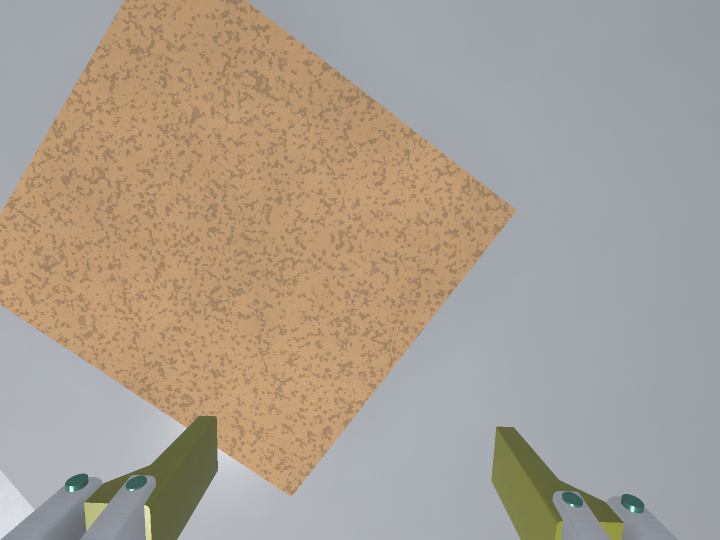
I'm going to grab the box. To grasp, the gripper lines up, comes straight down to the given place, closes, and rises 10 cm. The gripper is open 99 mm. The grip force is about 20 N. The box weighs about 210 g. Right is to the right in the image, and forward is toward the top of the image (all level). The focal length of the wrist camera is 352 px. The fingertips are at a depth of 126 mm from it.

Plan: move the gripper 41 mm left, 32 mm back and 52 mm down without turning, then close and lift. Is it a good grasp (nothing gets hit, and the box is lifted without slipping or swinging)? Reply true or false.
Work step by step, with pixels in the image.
Open fingertips: (183, 437) and (373, 444)
Their height above the table: 10 mm
Way in: clear.
The fingers overlap it by 19 mm from their tips.
They meet a corner or a slope.
That's too steep for friction to hold.
Answer: false
